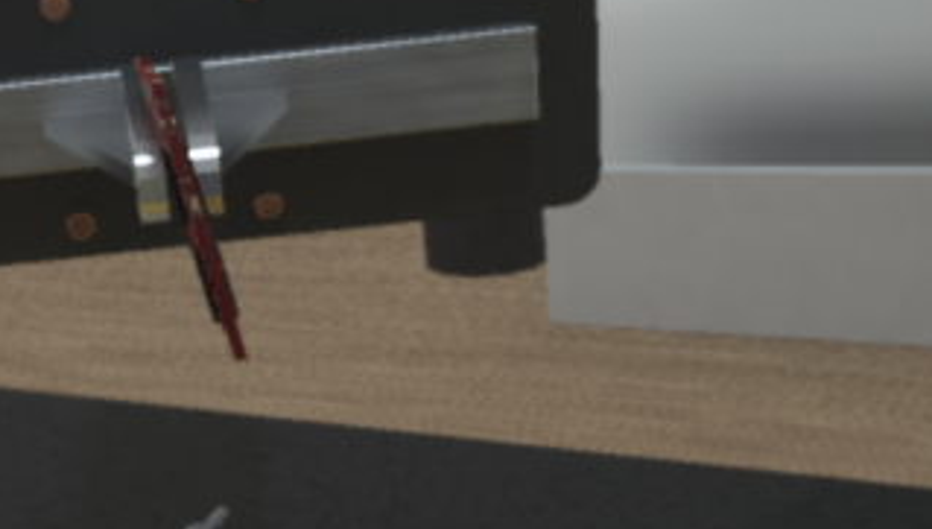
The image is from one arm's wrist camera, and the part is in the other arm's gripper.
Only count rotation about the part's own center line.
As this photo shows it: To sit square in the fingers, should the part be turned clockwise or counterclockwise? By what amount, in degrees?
clockwise, 11°
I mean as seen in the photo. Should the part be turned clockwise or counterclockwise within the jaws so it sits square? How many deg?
clockwise, 11°
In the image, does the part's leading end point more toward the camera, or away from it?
toward
